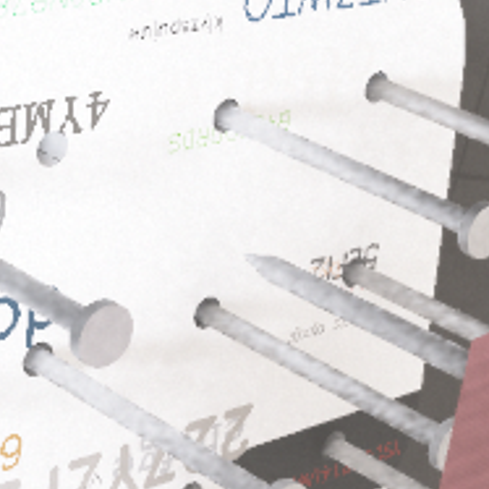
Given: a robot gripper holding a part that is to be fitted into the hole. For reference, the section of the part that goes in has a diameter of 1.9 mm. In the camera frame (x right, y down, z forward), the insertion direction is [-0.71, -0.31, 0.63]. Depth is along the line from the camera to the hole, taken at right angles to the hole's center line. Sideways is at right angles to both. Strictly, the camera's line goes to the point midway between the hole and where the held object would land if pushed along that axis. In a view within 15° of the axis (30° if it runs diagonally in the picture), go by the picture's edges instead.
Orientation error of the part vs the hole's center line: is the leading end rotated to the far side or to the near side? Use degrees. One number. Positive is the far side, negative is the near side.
1
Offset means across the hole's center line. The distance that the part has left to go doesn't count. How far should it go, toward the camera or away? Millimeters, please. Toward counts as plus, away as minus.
+3.8 mm
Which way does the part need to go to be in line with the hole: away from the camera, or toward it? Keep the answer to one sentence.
It needs to go toward the camera.
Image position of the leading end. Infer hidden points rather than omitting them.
(245,255)
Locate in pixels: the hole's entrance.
(52,148)
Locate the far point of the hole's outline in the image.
(65,155)
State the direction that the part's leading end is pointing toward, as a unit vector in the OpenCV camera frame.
[-0.70, -0.29, 0.65]
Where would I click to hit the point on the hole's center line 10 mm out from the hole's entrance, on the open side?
(134,189)
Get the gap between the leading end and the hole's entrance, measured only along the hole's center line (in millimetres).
19.4 mm
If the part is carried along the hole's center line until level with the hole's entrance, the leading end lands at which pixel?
(81,172)
